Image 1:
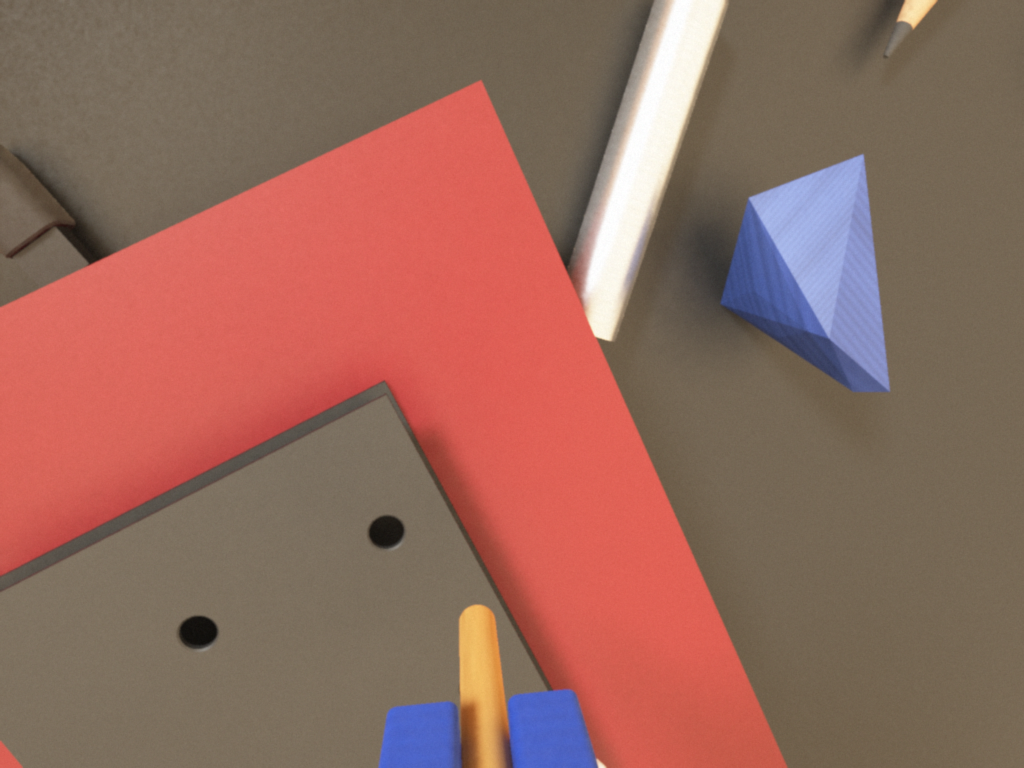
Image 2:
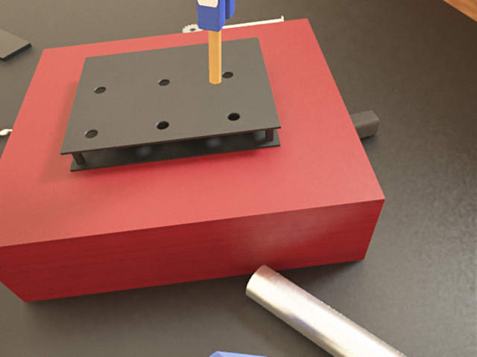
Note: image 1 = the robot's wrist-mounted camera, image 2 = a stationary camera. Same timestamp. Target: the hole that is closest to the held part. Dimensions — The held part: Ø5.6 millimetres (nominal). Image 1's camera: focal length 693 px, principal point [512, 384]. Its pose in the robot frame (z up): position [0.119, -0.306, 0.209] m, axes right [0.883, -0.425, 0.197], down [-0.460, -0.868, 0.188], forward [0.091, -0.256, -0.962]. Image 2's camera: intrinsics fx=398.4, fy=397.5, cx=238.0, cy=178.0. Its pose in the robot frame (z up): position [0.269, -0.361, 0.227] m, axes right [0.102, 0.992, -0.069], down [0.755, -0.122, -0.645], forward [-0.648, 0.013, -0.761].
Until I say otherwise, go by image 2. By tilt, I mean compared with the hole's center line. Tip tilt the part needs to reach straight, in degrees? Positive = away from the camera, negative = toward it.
+4°
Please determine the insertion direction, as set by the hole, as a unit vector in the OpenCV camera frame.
[0.07, 0.64, 0.76]
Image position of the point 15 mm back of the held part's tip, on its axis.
[214, 53]
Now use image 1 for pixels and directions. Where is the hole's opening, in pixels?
[386, 533]
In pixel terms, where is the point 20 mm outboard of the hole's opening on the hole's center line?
[389, 579]
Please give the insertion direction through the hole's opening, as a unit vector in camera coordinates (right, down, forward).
[-0.20, -0.19, 0.96]
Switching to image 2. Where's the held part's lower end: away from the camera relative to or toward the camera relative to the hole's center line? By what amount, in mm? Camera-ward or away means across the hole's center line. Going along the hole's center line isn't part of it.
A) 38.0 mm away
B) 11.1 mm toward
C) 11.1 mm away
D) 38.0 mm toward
B
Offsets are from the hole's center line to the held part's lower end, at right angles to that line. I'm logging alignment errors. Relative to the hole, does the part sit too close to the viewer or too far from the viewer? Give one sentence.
It sits too close to the viewer.
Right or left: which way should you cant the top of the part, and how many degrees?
Left, 6 degrees
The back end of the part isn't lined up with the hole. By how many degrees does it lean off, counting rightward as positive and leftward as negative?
+6°
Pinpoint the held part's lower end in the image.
[215, 82]
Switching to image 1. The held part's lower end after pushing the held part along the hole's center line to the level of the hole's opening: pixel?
[453, 537]
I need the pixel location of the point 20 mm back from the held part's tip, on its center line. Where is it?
[482, 692]
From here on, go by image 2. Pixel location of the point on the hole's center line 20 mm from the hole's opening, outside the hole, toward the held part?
[230, 87]
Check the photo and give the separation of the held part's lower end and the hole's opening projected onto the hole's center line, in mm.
32.4
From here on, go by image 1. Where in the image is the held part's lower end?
[477, 619]
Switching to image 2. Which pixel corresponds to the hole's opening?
[233, 116]
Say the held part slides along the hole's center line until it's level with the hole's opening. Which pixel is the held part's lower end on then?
[222, 131]
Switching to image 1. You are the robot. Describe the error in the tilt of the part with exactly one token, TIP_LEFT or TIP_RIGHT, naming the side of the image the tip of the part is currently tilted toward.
TIP_RIGHT
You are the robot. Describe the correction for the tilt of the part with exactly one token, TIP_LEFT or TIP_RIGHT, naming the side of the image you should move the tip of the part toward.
TIP_LEFT
